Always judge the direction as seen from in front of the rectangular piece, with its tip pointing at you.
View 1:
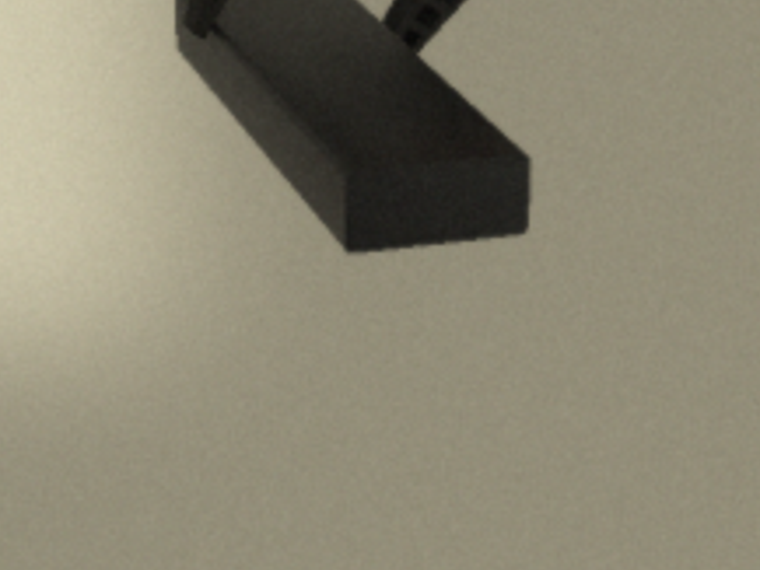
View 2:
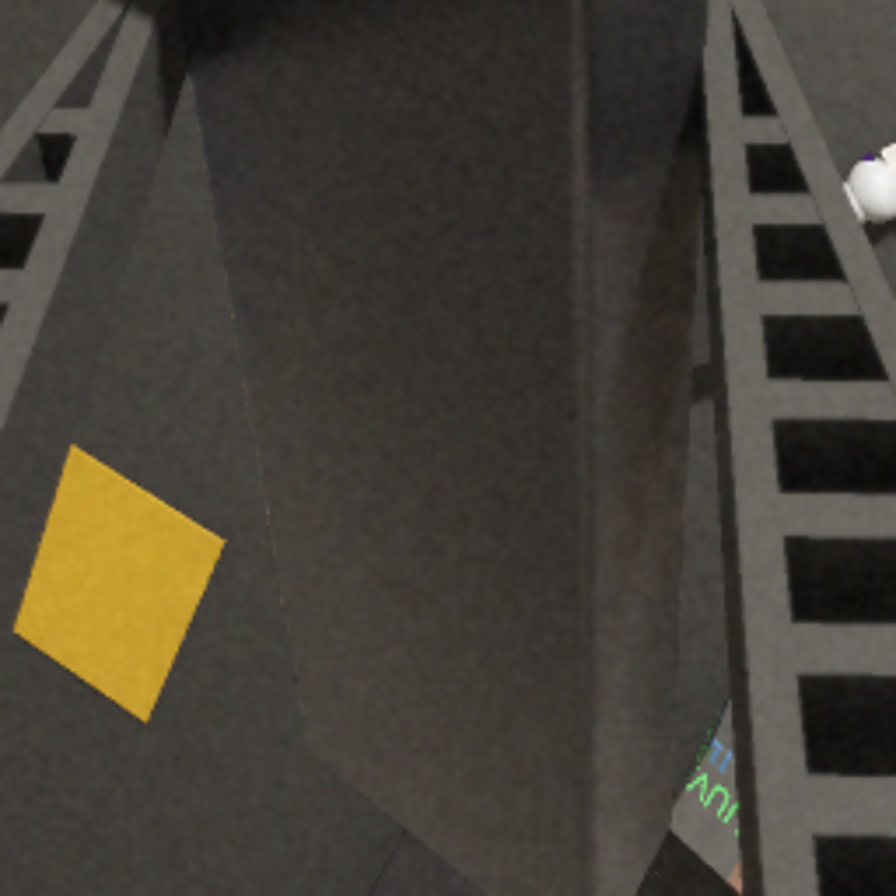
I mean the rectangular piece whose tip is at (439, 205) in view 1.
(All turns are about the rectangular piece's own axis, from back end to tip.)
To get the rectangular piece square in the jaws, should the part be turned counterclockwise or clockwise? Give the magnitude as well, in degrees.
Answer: clockwise, 32 degrees
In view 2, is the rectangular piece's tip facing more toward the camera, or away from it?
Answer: away
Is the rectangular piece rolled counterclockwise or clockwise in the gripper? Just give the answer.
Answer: counterclockwise
